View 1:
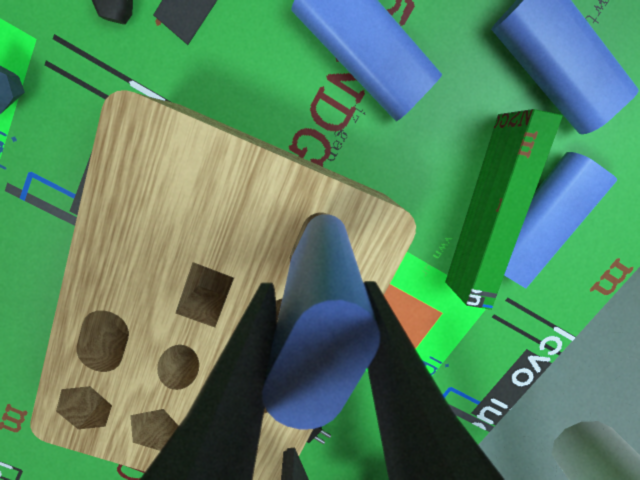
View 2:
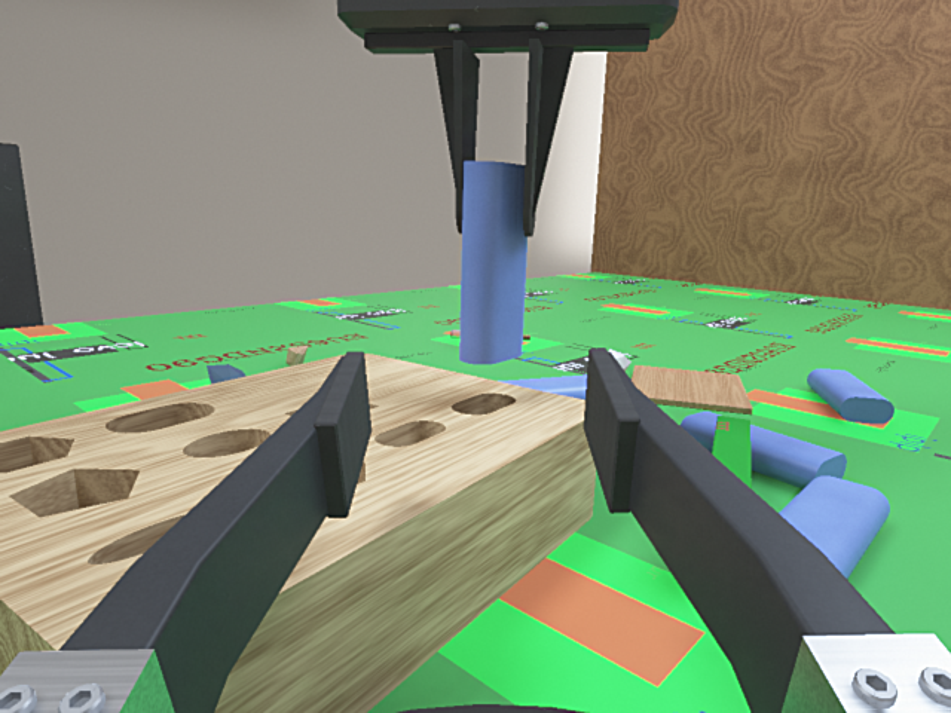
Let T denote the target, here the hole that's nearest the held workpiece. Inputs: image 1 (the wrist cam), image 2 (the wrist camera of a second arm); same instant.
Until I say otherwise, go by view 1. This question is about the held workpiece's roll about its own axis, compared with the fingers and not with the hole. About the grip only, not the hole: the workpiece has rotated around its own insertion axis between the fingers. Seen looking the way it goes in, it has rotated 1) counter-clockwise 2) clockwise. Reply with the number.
2
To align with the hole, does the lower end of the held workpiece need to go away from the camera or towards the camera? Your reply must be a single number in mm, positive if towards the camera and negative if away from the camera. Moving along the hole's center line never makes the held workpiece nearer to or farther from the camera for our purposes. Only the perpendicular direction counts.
-4.6
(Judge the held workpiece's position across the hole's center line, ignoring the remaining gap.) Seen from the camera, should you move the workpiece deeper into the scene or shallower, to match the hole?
Deeper
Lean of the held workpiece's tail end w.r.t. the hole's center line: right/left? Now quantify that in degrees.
0°
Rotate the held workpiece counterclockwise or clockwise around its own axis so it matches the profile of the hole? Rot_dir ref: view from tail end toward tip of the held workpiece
counterclockwise
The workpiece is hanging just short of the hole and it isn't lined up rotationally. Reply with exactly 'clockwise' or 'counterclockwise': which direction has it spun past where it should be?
clockwise
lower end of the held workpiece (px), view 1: [318, 249]
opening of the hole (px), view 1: [314, 245]
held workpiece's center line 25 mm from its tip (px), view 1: [318, 269]
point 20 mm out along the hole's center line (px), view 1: [314, 258]
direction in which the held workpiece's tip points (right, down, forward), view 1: [-0.01, -0.29, 0.96]
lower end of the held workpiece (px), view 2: [491, 356]
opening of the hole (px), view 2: [484, 403]
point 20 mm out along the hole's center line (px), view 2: [485, 361]
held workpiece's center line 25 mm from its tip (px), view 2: [493, 302]
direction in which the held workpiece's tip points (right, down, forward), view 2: [-0.03, 0.97, 0.24]
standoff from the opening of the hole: 21.1 mm
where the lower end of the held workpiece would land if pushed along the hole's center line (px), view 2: [489, 400]
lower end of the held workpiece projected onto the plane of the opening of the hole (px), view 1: [317, 237]
